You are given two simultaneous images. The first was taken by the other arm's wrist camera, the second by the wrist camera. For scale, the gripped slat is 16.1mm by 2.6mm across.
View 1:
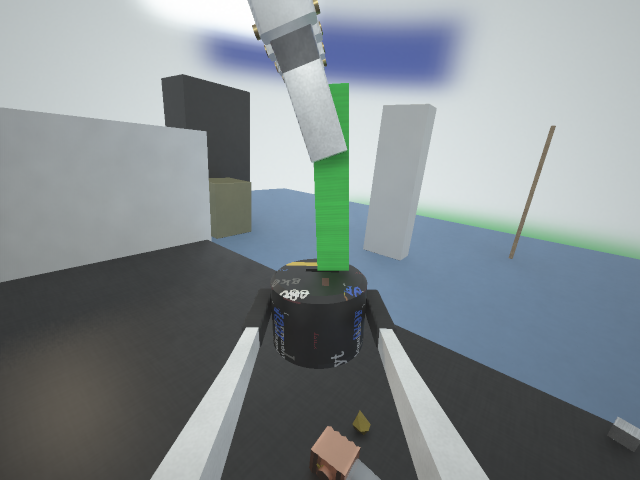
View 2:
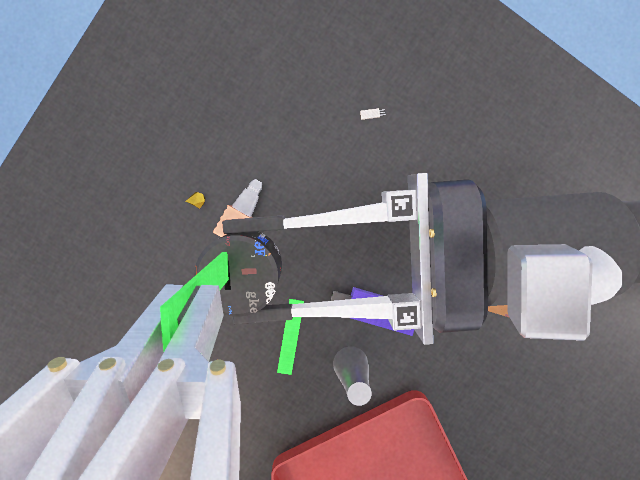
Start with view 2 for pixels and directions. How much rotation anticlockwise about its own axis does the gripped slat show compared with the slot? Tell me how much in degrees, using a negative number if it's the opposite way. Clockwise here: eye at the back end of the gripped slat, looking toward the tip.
-2
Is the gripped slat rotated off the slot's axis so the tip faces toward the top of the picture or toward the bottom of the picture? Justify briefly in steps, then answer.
Tip at (225, 265)
50 mm back along its center line: (197, 295)
If it were straight, that would be at (199, 290)
The difference has a component of 5.2 px toward the bottom of the picture
At about 2.27 px/mm, that's 5.2 / 2.27 = 2.3 mm
Its back end leans asin(2.3 / 50) = 3° that way, so its tip points toward the top of the picture
Answer: up
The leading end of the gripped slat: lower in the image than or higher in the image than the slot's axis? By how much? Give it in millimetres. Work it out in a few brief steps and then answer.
Tip at (225, 265), slot at (226, 275)
Gap along the axis ≈ 0.5 mm
Pushed straight in, it lands at (225, 265)
Its miss has a component of 9.7 px toward the top of the picture
Scale that way ≈ 1.73 px/mm
Offset = 9.7 / 1.73 = 5.6 mm
Answer: higher, 5.6 mm
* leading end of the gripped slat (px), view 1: (333, 269)
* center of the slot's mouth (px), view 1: (322, 270)
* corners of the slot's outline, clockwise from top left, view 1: (306, 268), (338, 269), (338, 272), (305, 271)
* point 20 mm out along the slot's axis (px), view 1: (323, 233)
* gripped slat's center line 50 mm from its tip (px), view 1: (331, 169)
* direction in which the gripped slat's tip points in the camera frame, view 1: [0.03, 0.96, 0.29]
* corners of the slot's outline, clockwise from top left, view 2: (222, 260), (228, 260), (231, 289), (224, 290)
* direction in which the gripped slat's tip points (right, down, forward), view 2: [-0.02, -0.18, 0.98]
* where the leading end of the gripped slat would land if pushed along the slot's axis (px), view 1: (333, 270)
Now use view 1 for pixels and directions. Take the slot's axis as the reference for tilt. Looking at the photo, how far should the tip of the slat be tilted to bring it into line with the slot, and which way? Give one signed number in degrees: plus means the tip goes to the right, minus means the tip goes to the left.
-3°
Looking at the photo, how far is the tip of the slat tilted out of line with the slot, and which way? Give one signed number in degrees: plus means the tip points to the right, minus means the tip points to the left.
3°
